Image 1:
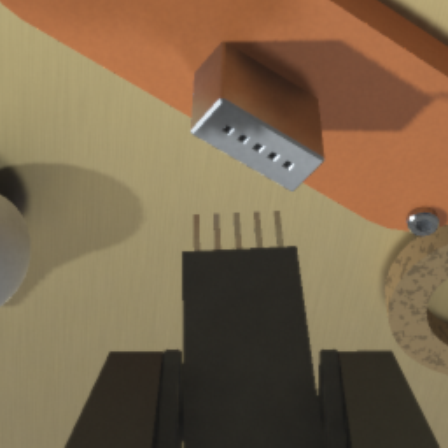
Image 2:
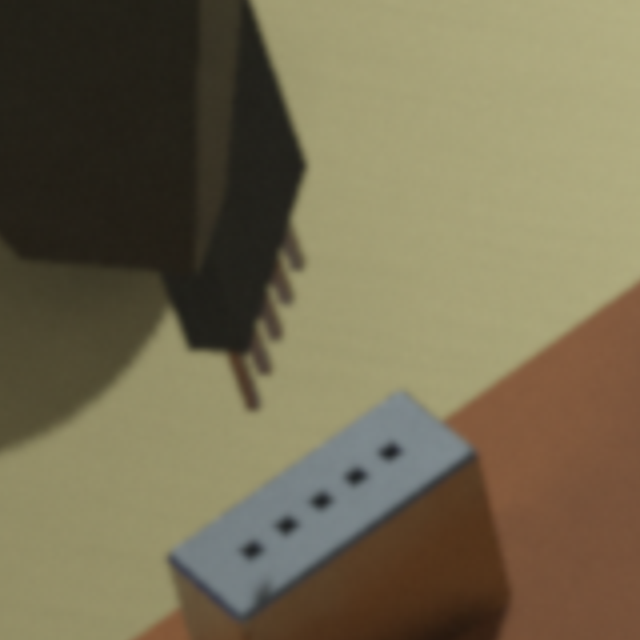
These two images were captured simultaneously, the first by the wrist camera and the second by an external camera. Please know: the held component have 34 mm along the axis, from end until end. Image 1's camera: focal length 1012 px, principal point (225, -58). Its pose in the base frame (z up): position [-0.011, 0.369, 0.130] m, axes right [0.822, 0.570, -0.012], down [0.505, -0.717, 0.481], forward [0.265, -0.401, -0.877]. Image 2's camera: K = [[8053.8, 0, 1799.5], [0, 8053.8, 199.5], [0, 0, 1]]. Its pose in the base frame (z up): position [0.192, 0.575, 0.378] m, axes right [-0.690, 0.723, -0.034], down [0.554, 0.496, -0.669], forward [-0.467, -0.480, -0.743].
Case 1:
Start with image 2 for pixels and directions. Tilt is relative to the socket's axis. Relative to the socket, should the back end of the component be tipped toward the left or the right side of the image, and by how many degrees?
Toward the right side, 3.0 degrees

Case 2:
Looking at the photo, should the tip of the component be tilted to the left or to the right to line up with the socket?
To the left.

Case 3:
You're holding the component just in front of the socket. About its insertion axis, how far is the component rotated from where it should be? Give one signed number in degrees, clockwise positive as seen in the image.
-37.1°

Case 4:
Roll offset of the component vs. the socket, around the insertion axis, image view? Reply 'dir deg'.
ccw 37.1

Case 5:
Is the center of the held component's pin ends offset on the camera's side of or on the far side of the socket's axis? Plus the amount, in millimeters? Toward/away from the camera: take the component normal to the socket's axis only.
3 mm to the far side

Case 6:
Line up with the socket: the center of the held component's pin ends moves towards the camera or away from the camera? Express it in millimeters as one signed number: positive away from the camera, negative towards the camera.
-3

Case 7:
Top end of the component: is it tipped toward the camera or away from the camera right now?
toward
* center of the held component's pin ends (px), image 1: (236, 214)
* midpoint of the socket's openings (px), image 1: (258, 147)
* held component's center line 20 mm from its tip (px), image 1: (246, 350)
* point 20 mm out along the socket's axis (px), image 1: (260, 260)
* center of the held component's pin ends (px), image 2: (276, 336)
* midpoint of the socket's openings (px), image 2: (321, 500)
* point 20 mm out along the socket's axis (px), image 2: (260, 272)
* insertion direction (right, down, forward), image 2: [0.03, 0.67, 0.74]
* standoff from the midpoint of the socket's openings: 11 mm
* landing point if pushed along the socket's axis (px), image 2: (309, 460)
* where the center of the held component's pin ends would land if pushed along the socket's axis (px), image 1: (236, 156)
